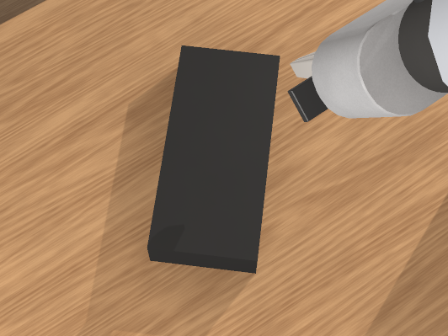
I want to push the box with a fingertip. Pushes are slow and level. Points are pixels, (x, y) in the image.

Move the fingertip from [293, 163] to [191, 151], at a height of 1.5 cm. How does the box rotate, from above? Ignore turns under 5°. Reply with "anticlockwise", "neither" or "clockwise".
neither
